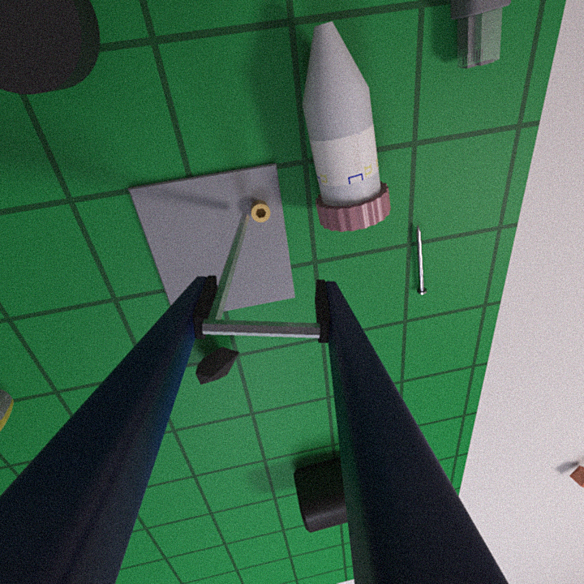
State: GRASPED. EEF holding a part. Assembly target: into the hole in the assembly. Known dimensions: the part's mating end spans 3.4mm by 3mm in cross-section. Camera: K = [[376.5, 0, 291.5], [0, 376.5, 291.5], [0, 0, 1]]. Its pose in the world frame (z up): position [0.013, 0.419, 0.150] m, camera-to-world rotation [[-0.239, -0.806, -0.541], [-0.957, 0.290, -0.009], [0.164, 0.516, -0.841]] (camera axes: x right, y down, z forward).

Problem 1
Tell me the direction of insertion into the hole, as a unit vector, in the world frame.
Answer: [0.00, 0.00, -1.00]
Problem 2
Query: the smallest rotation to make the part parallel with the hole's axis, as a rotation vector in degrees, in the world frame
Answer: [9, -2, 0]
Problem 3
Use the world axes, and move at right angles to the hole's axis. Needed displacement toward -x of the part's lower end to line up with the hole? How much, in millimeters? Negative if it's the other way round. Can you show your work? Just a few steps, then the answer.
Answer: Move to the right ≈ 6.3 mm, along [-0.09, -1.00, 0.00]
Move away from the viewer ≈ 0.4 mm, along [-1.00, 0.09, 0.00]
x: 6.3 × -0.09 + 0.4 × -1.0 = -1.0 mm
Final answer: +1.0
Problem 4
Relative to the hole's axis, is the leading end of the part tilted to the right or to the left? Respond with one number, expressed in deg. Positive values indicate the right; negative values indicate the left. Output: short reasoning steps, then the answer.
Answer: Leading end at (245, 217)
50 mm back along its center line: (225, 281)
If it were straight, that would be at (256, 280)
The difference has a component of 30.3 px to the left
At about 3.65 px/mm, that's 30.3 / 3.65 = 8.3 mm
Its rear end leans asin(8.3 / 50) = 10° that way, so its leading end points to the right
Final answer: +10
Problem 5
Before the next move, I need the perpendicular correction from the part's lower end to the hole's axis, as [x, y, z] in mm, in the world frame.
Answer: [-1.0, -6.2, 0.0]
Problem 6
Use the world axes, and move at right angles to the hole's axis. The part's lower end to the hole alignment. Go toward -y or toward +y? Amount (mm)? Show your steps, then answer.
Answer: Move to the right ≈ 6.3 mm, along [-0.09, -1.00, 0.00]
Move away from the viewer ≈ 0.4 mm, along [-1.00, 0.09, 0.00]
y: 6.3 × -1.0 + 0.4 × 0.09 = -6.3 mm
Final answer: -y, 6.3 mm
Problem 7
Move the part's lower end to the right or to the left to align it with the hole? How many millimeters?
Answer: right, 6.3 mm
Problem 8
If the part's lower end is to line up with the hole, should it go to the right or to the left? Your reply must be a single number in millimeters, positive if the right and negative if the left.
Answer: +6.3
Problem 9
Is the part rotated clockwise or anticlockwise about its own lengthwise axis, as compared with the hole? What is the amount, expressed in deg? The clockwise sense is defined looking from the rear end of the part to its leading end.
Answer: Hard to tell from this view: probably between 17 degrees clockwise and 12 degrees anticlockwise. A closer look or another angle would help.
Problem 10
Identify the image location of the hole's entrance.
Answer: (260, 213)
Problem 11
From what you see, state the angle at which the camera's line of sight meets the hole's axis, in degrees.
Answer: 20 degrees
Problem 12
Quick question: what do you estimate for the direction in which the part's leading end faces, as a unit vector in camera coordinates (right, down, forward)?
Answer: [0.00, -0.53, 0.85]
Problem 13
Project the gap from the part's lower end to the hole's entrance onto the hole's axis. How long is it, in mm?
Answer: 1.7 mm
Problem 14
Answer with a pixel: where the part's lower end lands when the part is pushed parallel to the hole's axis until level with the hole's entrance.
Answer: (245, 215)
